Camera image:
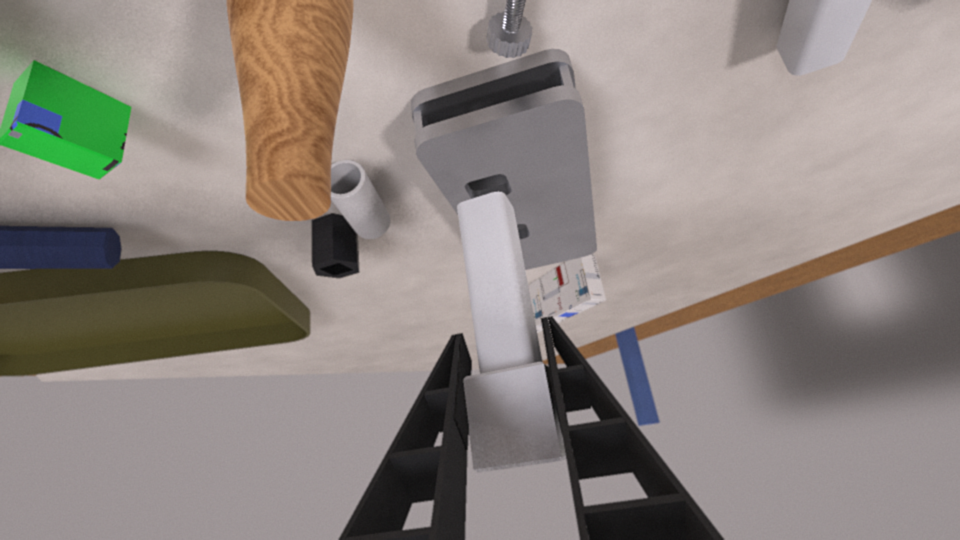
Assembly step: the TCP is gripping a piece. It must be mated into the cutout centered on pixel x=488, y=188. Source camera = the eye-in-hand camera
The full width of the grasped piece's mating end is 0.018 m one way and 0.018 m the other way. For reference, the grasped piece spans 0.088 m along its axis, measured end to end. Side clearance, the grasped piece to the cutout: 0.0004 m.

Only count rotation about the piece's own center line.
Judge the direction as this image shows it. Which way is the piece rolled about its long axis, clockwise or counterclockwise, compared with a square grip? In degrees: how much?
Counterclockwise, 8.3 degrees
